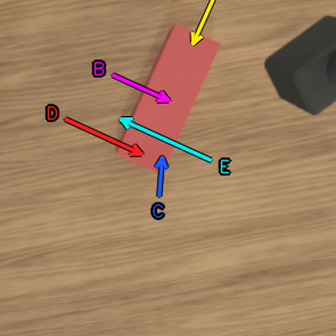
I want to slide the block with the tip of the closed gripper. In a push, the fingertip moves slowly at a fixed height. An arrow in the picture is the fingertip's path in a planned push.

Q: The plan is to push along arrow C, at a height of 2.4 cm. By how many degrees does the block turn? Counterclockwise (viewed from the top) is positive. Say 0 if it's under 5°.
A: 0
